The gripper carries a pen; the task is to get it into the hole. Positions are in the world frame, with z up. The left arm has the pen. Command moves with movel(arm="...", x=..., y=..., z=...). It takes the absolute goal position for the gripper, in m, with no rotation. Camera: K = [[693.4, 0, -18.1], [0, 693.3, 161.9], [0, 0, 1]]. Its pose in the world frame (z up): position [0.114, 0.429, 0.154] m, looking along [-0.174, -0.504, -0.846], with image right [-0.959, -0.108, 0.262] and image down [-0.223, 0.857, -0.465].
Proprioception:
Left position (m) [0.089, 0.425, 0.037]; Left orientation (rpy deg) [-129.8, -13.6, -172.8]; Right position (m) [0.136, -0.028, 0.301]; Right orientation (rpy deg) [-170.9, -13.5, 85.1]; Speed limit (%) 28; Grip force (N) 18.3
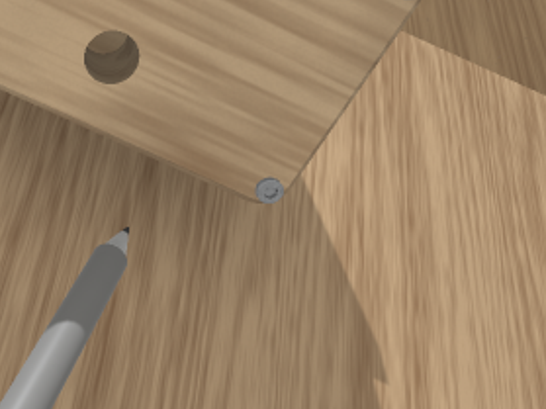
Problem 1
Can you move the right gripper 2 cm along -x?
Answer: movel(arm="right", x=0.116, y=-0.028, z=0.301)

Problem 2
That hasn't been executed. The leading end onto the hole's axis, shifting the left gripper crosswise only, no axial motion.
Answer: movel(arm="left", x=0.107, y=0.399, z=0.067)
